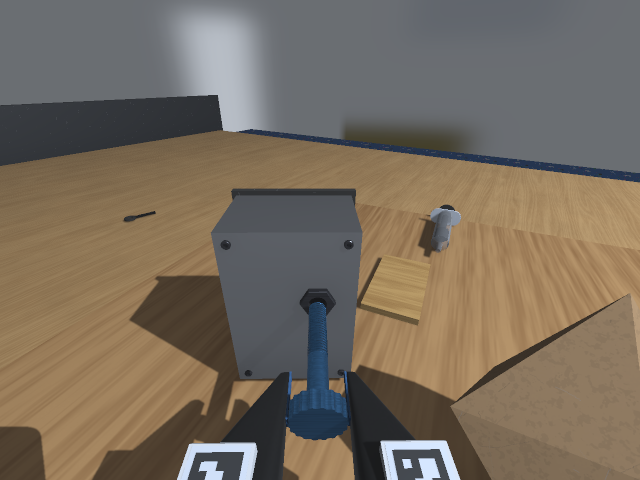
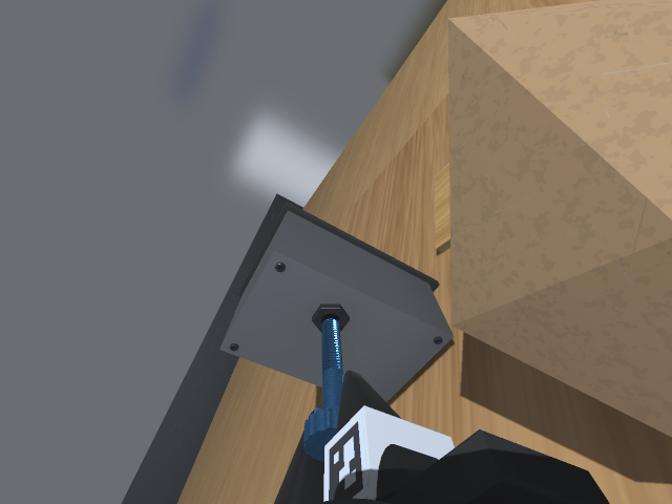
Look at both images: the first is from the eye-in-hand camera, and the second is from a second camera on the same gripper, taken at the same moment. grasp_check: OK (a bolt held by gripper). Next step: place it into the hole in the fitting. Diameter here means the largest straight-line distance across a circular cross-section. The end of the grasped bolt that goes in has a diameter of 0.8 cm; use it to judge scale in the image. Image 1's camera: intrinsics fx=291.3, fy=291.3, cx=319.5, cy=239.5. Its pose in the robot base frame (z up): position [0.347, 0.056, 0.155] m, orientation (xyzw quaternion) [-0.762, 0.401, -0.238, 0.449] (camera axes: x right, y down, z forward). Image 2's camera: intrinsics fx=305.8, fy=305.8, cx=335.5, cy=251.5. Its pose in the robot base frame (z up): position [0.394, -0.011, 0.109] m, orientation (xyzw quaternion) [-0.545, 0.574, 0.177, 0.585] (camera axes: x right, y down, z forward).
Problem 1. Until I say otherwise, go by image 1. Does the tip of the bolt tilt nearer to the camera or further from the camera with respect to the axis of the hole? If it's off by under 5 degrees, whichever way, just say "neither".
neither
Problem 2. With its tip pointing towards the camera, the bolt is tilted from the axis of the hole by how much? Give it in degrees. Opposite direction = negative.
2
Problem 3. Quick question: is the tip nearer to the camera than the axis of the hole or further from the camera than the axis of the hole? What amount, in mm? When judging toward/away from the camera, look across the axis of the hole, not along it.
0.1 mm further
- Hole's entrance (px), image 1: (317, 304)
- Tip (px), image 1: (317, 308)
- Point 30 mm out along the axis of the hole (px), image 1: (318, 359)
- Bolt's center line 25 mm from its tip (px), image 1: (317, 354)
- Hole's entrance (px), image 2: (330, 321)
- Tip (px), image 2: (330, 324)
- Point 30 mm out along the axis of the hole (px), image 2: (330, 378)
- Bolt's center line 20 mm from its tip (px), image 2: (332, 361)
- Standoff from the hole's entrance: 2.1 mm
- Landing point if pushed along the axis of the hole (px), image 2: (330, 321)
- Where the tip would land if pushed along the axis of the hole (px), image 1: (317, 305)
